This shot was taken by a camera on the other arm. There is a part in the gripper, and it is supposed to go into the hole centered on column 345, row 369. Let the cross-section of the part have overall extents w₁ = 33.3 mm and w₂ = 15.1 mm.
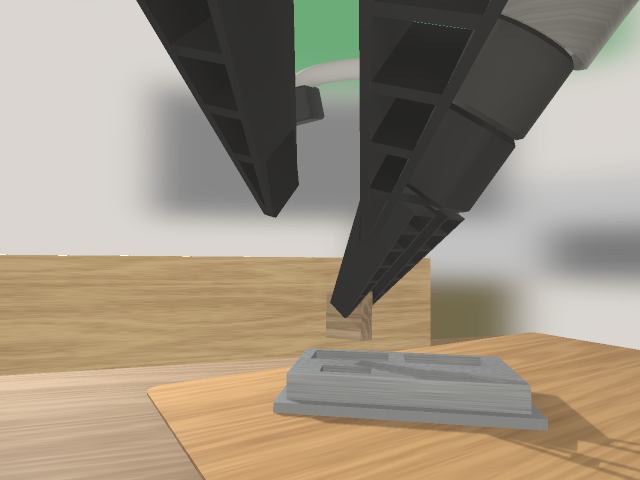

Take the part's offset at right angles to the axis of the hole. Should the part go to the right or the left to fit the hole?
It should go to the left.

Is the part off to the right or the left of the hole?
It's off to the right.

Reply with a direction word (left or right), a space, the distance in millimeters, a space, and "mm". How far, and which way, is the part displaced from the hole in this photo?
right 1.6 mm

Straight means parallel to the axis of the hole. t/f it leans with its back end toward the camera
false

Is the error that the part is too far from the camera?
Yes

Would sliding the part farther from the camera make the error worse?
Yes

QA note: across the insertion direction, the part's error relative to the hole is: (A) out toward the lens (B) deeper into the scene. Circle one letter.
B
